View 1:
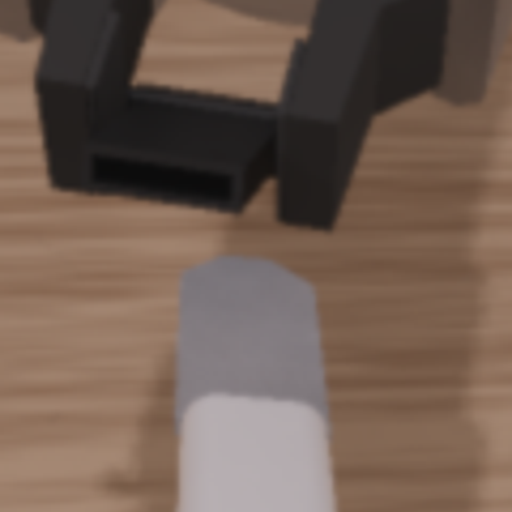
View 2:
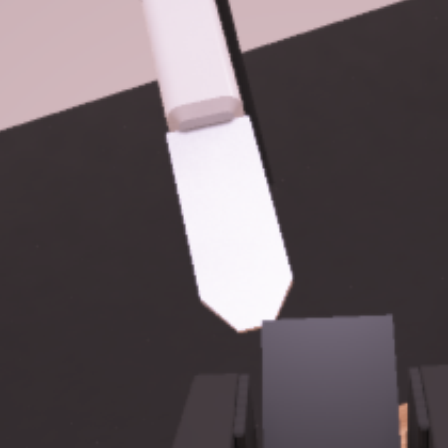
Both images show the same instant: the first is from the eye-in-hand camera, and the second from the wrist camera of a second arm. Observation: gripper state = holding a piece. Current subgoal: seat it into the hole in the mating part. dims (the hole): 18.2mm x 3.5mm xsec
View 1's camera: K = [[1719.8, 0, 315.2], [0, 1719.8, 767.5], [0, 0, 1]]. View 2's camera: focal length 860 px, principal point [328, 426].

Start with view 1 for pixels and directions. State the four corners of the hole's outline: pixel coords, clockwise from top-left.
[92, 153], [233, 175], [231, 203], [91, 182]
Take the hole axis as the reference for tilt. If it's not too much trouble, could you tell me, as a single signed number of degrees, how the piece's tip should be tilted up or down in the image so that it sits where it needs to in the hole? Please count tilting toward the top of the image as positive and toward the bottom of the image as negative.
-8°
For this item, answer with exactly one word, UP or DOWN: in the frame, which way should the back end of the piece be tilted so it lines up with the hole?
UP
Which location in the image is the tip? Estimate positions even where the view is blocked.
[245, 260]
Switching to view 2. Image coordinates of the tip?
[256, 327]
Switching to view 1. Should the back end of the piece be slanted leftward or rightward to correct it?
It should be slanted leftward.
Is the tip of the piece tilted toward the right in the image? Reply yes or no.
no
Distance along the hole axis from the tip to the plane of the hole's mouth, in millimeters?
3.7 mm
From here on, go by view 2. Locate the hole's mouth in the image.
[327, 325]
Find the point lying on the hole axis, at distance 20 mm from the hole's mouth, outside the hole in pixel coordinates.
[323, 218]
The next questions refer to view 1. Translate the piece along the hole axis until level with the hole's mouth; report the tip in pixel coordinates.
[250, 253]
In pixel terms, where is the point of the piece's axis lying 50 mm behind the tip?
[253, 446]
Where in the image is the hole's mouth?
[162, 178]
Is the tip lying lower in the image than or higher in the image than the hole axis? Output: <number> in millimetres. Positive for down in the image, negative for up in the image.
+9.0
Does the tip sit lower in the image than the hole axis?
Yes
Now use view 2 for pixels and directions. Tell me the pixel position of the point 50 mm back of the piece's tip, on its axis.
[205, 117]
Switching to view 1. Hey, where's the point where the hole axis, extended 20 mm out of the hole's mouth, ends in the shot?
[125, 213]
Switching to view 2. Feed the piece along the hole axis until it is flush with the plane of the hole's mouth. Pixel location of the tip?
[256, 347]
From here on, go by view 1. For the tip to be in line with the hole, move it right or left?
Left
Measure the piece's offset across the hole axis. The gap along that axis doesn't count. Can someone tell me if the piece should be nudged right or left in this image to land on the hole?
It should be nudged left.
